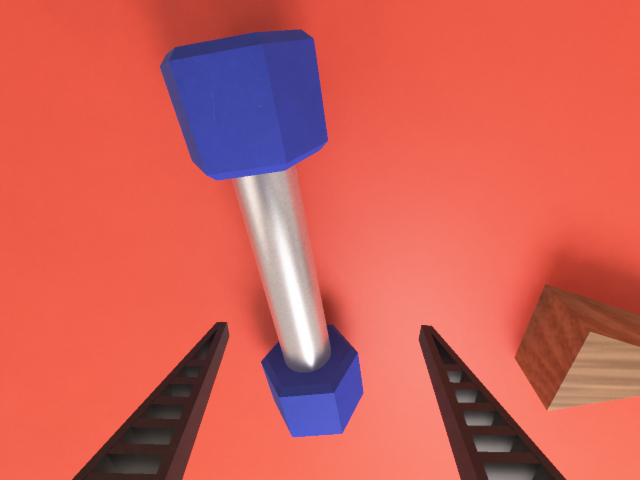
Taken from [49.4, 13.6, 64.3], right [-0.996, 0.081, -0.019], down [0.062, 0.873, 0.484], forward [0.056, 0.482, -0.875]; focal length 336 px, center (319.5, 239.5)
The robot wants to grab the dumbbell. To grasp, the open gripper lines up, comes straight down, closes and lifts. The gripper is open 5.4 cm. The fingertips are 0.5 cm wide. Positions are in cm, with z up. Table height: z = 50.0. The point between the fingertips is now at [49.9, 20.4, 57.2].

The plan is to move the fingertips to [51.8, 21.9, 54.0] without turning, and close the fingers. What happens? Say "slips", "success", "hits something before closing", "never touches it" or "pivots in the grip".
never touches it

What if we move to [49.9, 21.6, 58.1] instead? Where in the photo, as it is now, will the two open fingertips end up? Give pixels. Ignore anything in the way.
[229, 384] and [425, 388]

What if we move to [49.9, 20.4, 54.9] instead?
[245, 280] and [403, 282]
